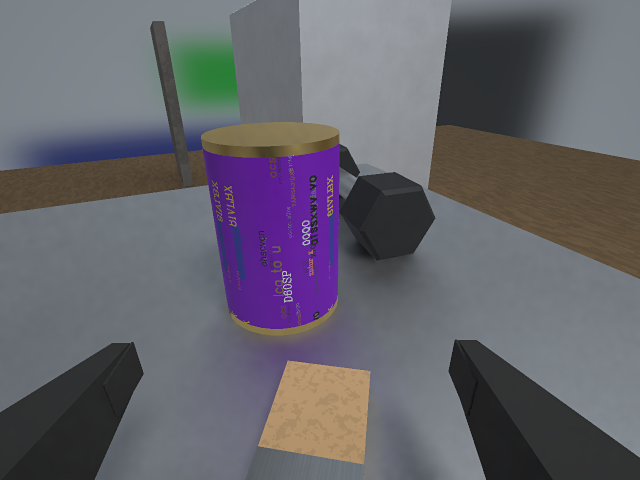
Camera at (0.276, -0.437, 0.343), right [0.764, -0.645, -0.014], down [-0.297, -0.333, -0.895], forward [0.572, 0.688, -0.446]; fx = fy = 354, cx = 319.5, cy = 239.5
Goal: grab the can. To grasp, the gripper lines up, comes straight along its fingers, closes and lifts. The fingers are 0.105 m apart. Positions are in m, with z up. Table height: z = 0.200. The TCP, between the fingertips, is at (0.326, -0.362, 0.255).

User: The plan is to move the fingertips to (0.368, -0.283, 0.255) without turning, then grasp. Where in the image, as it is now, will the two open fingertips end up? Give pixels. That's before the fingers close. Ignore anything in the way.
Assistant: (176, 240) and (364, 238)

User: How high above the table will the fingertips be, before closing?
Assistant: 0.055 m

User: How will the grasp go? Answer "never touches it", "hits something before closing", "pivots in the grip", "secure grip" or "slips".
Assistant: slips

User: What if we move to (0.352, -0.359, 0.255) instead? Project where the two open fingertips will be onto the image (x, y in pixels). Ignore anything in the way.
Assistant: (208, 320) and (481, 317)

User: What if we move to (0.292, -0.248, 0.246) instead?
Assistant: (10, 278) and (212, 276)

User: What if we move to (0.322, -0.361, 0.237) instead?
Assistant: (141, 399) and (435, 397)

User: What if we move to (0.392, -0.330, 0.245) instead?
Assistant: (260, 276) and (463, 274)

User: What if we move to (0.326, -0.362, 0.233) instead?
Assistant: (153, 402) and (442, 400)

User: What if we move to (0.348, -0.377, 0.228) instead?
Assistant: (230, 403) and (508, 401)
